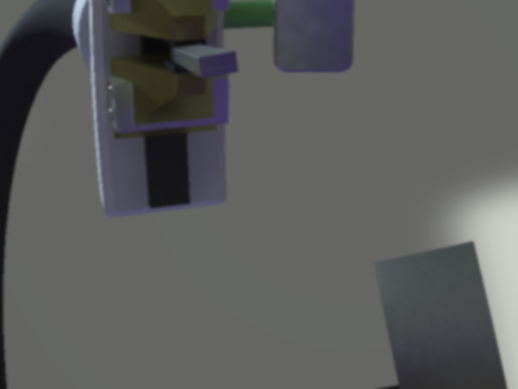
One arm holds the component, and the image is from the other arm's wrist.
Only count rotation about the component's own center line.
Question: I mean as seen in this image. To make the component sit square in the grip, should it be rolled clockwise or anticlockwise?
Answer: Clockwise
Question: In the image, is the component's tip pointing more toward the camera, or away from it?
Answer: Toward
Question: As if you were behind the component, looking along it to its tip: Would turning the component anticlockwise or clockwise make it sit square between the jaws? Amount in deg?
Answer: 7° anticlockwise
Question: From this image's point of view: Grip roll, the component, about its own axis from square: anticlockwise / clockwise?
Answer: Anticlockwise
